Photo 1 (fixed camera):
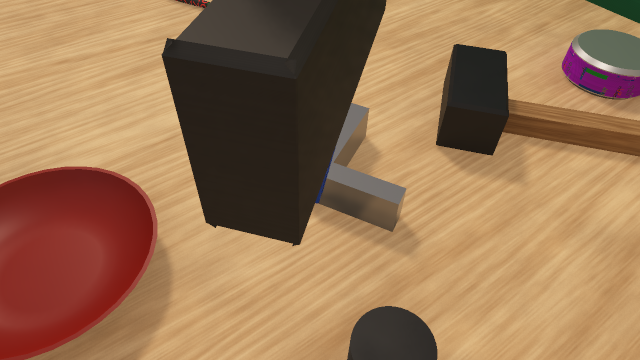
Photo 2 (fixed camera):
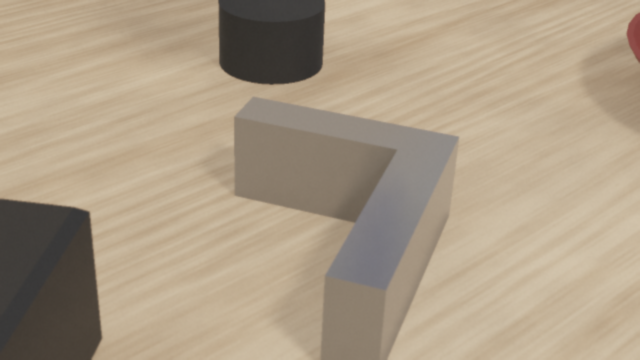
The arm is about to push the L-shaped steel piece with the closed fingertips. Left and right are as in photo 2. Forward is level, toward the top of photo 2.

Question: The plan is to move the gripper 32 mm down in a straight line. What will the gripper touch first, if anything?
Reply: Nothing
